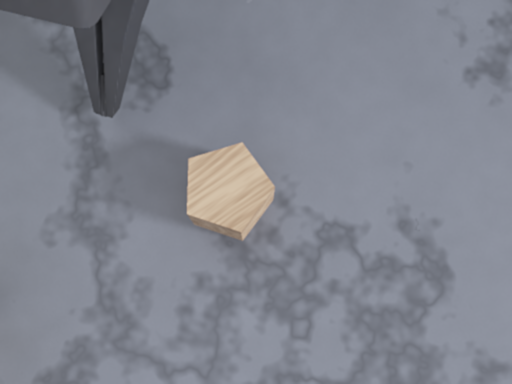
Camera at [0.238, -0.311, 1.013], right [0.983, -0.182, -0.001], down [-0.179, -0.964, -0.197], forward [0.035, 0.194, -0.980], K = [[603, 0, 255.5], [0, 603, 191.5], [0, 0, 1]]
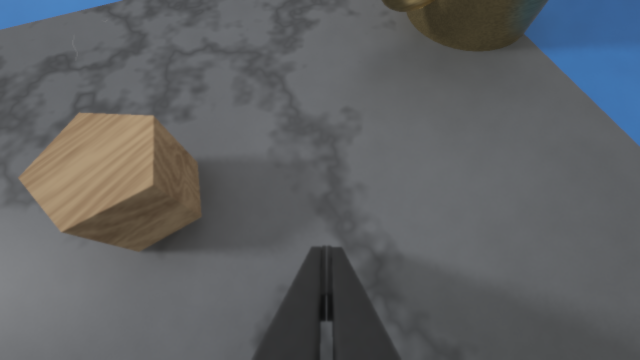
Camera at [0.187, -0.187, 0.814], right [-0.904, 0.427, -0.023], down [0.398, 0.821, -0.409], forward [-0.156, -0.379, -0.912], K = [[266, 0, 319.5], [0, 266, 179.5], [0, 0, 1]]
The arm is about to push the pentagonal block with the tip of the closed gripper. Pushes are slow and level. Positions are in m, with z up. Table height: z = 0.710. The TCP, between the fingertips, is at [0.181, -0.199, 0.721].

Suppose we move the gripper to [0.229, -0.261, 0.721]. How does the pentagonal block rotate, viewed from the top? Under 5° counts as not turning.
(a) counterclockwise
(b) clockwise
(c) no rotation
a

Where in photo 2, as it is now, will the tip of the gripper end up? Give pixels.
[150, 164]

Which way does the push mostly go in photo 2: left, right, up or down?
left

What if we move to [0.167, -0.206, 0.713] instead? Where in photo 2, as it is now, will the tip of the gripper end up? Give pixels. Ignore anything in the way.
[352, 227]

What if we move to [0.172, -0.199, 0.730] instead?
[351, 240]
